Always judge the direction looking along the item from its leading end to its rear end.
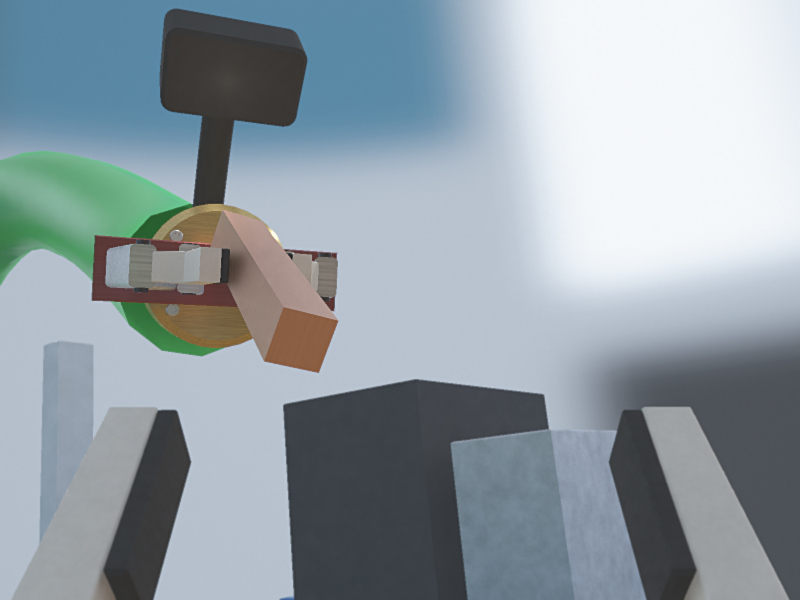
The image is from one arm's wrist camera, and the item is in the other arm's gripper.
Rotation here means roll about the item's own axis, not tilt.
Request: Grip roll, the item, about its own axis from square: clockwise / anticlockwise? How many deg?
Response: clockwise, 12.3°
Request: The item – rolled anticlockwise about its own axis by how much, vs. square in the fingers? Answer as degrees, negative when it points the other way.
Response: -12.3
